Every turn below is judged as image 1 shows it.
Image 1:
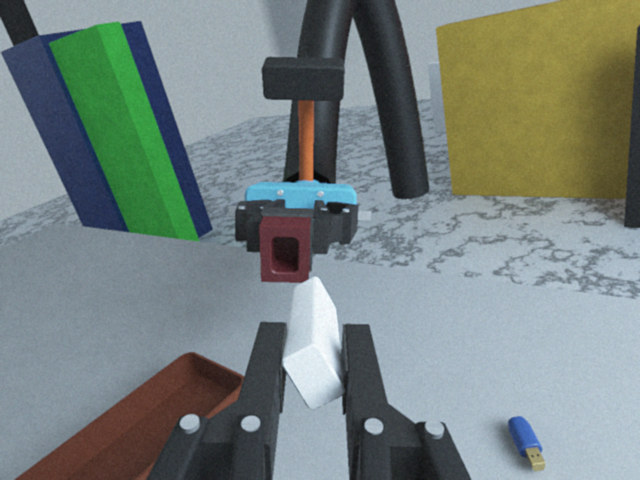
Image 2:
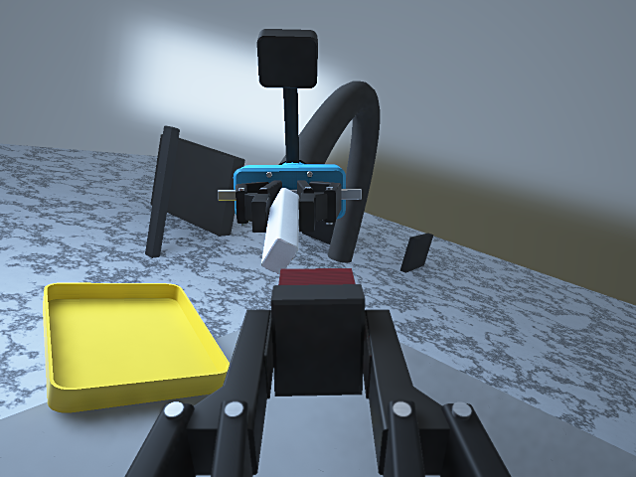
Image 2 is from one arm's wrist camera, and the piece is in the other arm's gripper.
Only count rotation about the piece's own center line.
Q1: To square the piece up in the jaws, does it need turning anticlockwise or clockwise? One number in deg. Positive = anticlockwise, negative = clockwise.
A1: -30

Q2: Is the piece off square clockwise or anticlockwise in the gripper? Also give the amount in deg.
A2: 30° anticlockwise
